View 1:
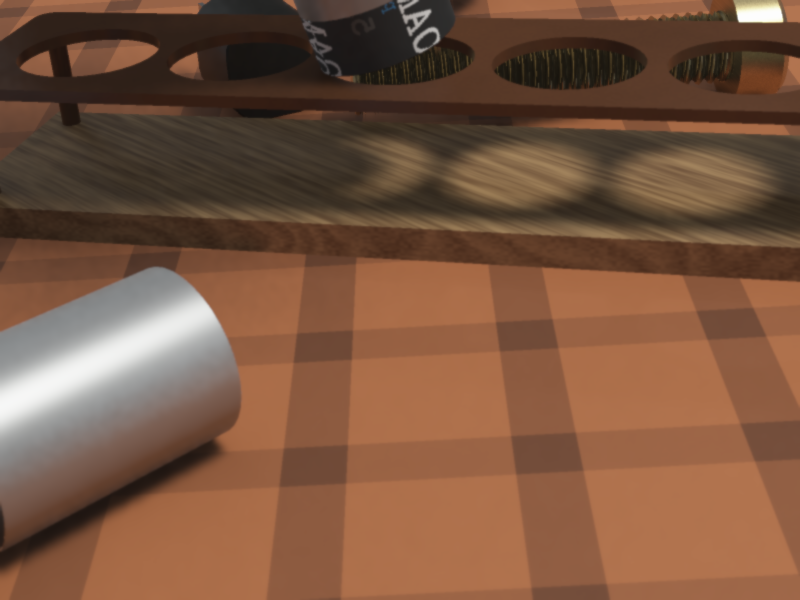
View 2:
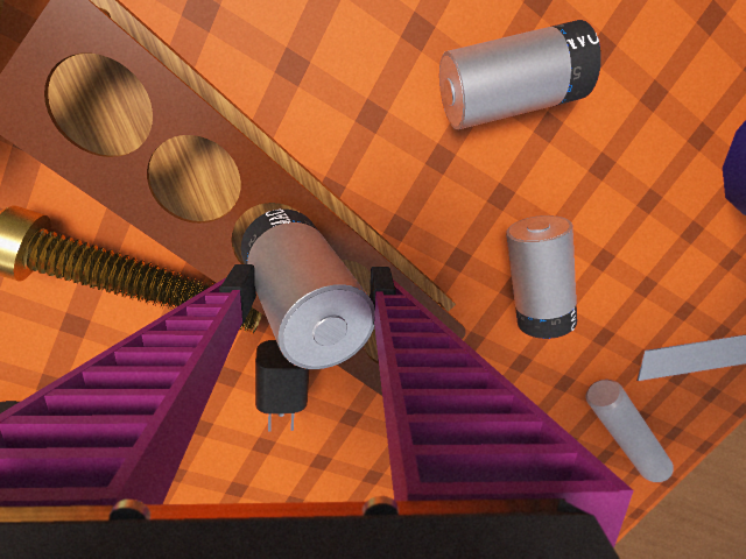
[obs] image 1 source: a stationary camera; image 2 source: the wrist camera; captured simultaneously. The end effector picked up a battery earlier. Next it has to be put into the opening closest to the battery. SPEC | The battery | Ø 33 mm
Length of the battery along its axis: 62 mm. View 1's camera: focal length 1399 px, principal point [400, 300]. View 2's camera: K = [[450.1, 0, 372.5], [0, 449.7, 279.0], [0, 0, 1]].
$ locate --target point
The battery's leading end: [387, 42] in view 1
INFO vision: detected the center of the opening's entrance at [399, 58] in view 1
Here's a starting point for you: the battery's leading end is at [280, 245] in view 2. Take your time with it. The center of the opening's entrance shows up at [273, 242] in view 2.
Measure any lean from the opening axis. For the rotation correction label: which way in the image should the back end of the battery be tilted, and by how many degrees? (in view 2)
Left, 15°

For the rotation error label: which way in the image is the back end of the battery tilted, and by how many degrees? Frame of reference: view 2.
Right, 15°

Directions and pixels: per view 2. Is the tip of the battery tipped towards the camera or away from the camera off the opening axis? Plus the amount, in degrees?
5° towards

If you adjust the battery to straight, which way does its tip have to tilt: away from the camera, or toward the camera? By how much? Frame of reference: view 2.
Away from the camera, 5 degrees

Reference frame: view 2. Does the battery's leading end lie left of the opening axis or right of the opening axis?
Right

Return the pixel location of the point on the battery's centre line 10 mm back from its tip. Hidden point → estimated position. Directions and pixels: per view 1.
[372, 3]

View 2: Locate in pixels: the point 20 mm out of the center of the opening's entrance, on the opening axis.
[272, 260]

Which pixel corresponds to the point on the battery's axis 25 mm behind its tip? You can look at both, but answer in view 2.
[297, 274]

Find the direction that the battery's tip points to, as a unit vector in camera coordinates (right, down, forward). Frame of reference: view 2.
[-0.41, -0.50, 0.76]

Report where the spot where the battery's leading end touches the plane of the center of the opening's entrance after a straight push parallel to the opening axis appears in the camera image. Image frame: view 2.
[280, 241]

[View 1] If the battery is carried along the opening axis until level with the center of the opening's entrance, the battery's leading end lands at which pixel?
[389, 61]

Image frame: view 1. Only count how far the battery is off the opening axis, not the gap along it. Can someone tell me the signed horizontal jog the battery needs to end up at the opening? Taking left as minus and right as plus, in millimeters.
+2.5 mm

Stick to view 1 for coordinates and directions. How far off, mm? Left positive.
2.5 mm
